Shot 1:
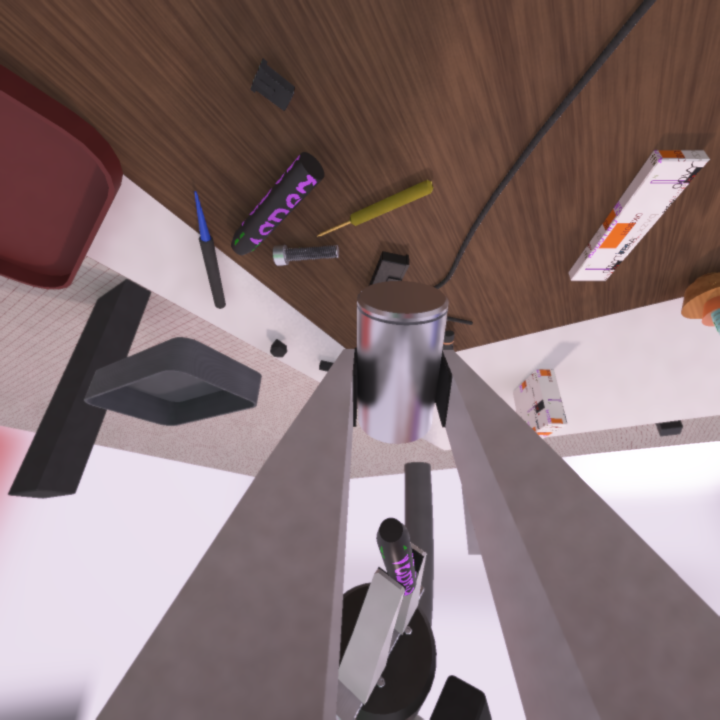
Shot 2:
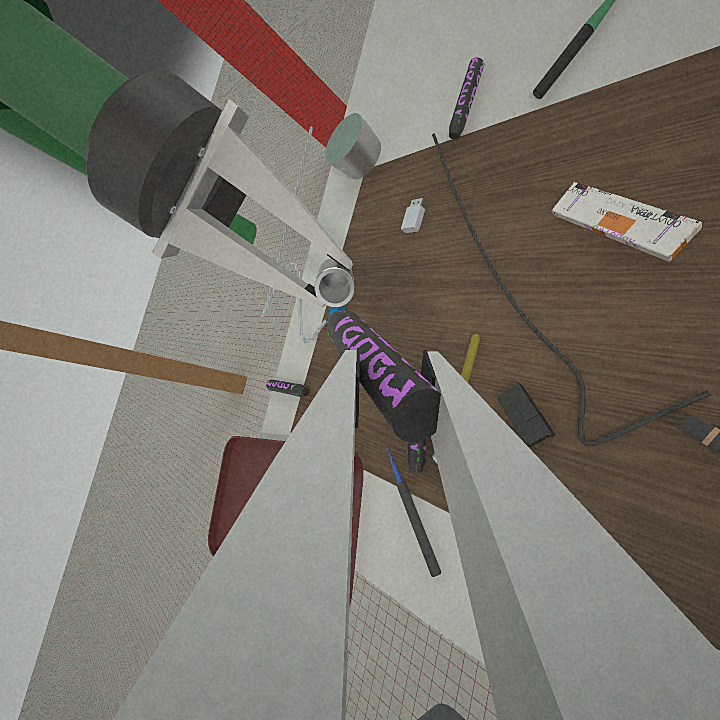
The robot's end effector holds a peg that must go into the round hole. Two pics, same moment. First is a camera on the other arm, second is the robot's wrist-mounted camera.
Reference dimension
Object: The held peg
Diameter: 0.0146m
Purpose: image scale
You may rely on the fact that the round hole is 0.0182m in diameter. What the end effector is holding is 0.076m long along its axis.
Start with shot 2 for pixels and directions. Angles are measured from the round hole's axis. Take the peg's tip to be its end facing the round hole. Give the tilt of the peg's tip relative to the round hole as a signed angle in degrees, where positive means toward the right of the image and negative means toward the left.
-15°

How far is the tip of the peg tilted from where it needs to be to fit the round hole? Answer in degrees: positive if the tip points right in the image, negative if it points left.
-15°
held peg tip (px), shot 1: (390, 529)
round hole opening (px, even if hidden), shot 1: (394, 417)
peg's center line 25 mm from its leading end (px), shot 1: (396, 549)
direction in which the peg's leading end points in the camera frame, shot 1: [-0.13, -0.71, -0.69]
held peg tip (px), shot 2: (339, 321)
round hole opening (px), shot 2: (334, 288)
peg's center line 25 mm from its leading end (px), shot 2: (357, 342)
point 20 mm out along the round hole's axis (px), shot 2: (334, 296)
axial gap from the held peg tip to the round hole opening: 63.8 mm
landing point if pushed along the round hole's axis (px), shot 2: (339, 288)
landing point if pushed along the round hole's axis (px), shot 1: (399, 412)
